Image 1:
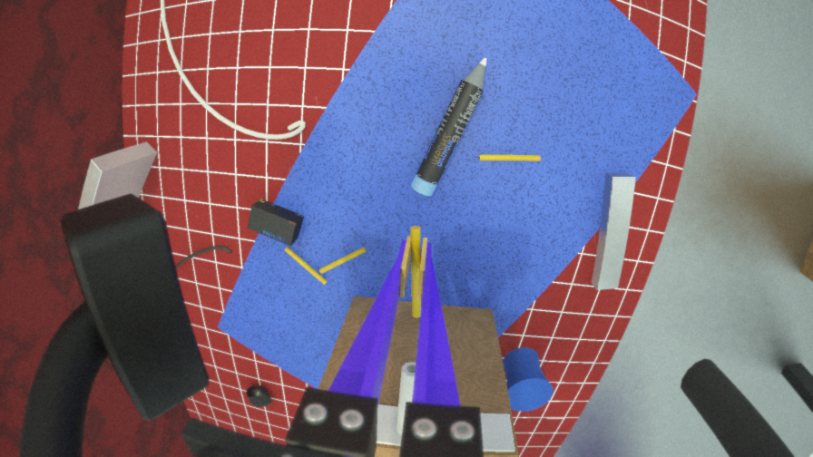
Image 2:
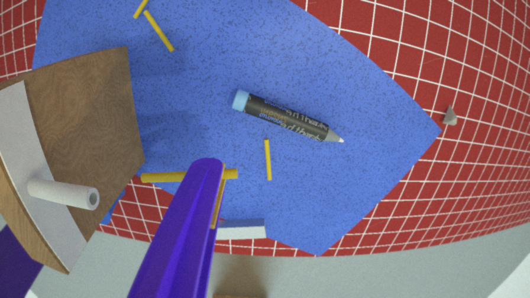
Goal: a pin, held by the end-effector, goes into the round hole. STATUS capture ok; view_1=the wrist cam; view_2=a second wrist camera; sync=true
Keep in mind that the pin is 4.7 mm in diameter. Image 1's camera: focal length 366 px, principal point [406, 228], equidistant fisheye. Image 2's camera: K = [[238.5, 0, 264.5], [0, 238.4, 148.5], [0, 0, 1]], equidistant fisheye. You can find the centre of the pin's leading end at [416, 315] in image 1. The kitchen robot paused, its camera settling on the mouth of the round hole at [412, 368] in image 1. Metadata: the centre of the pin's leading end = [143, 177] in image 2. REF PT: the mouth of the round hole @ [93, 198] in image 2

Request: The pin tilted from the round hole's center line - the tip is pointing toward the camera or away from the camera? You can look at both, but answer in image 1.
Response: Toward
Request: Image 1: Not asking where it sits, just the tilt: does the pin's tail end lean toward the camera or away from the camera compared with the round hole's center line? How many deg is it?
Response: Away, 2°
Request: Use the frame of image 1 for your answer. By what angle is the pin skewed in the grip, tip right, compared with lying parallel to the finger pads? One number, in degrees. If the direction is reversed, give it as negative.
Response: 5
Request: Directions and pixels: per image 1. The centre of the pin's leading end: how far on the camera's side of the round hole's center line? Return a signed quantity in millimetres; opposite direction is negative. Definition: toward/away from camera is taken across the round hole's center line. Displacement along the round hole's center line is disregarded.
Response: -19
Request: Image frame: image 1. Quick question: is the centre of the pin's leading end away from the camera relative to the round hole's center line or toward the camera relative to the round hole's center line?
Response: Away
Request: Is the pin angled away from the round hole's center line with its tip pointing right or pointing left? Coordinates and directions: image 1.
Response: Right
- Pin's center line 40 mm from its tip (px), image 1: [415, 242]
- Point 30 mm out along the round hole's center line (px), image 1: [417, 321]
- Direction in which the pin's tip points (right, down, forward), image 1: [0.02, 0.94, 0.34]
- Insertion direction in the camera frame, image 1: [-0.07, 0.92, 0.37]
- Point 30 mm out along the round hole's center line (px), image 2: [145, 206]
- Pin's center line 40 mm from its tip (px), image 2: [220, 174]
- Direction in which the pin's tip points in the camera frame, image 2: [-1.00, 0.07, 0.00]
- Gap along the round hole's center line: 20 mm
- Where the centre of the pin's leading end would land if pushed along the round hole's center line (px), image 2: [111, 175]
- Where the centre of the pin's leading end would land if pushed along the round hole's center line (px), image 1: [413, 344]
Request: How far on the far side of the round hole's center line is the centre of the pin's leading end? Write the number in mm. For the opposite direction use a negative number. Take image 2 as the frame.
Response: 14
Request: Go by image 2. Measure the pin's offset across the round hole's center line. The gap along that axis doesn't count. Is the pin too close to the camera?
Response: No.
